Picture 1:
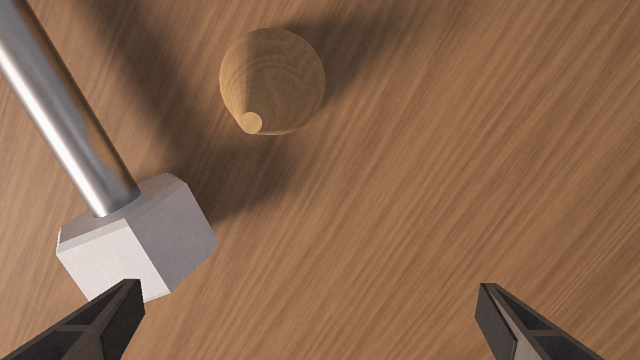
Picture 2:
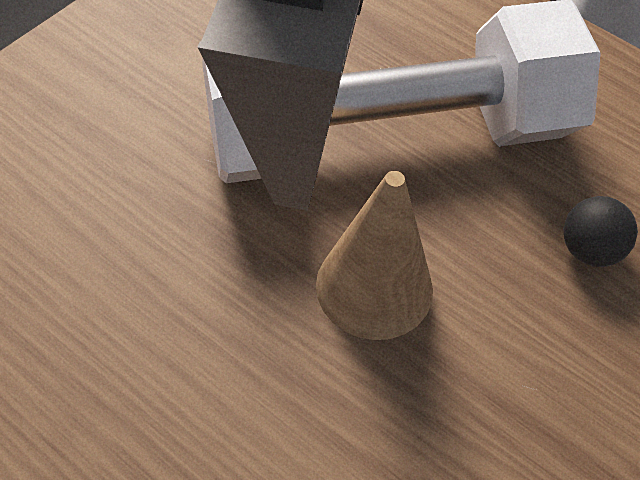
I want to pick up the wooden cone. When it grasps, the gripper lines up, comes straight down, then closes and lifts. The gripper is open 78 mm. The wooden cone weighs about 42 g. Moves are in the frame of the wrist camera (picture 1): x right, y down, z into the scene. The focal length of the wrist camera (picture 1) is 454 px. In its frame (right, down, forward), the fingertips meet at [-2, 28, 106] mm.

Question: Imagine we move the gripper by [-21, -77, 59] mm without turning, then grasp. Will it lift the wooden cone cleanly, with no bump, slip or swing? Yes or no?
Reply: No

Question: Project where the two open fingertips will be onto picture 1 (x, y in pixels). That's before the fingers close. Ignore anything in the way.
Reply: [148, 42] and [363, 46]

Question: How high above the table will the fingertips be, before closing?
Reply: 59 mm

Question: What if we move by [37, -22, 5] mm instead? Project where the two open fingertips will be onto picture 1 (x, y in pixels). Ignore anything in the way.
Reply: [304, 200] and [623, 205]

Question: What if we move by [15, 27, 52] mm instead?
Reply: [246, 335] and [469, 337]

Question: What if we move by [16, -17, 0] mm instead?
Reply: [211, 221] and [544, 225]

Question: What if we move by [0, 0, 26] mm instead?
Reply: [178, 272] and [445, 276]

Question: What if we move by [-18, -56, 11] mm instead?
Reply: [88, 66] and [391, 72]

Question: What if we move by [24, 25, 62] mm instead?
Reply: [273, 322] and [484, 324]

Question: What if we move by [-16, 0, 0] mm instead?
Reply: [75, 296] and [409, 300]

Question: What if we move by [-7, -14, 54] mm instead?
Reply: [183, 216] and [405, 219]
